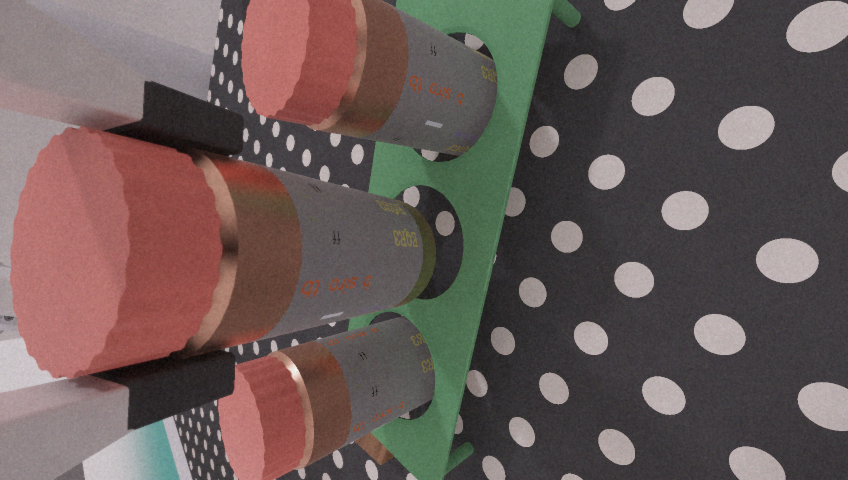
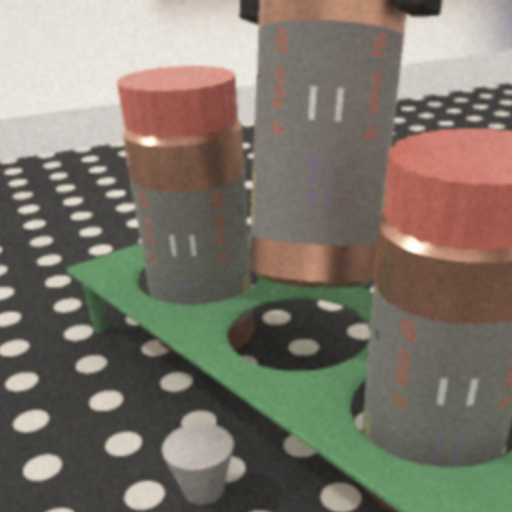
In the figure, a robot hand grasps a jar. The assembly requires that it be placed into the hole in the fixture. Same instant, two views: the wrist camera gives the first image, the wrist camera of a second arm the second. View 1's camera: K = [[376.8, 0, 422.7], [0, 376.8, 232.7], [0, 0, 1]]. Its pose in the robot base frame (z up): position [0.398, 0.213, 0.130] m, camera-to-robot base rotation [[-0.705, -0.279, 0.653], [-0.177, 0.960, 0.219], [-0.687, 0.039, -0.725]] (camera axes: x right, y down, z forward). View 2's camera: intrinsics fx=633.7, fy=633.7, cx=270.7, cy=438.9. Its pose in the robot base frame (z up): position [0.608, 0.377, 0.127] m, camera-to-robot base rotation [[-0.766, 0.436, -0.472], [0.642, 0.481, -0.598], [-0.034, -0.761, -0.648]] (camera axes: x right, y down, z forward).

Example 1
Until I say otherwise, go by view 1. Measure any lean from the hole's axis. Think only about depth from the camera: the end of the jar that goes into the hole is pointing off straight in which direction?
Away from the camera
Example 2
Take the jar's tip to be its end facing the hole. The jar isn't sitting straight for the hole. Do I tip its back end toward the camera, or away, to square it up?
Away
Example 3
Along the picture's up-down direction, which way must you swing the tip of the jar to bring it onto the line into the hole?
Upward
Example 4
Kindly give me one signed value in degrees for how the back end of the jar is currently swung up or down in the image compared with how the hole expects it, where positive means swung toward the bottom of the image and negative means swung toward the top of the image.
-3.6°
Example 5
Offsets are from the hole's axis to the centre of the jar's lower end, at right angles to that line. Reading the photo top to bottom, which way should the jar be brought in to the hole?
Toward the top
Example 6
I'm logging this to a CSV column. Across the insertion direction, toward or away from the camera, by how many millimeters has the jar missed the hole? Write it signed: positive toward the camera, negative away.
3
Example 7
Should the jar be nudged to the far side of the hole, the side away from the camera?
Yes
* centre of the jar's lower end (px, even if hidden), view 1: [390, 253]
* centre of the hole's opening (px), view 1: [416, 242]
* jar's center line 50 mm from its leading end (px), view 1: [276, 252]
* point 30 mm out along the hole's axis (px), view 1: [352, 247]
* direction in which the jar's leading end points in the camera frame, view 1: [0.45, 0.05, 0.89]
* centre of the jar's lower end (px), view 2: [311, 277]
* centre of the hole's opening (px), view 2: [298, 328]
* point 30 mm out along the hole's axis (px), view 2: [297, 234]
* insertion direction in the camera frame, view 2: [0.03, 0.76, 0.65]
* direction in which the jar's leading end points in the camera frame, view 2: [-0.05, 0.92, 0.40]
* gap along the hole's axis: 16 mm
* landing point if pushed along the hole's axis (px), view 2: [311, 326]
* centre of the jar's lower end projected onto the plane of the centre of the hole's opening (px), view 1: [422, 249]
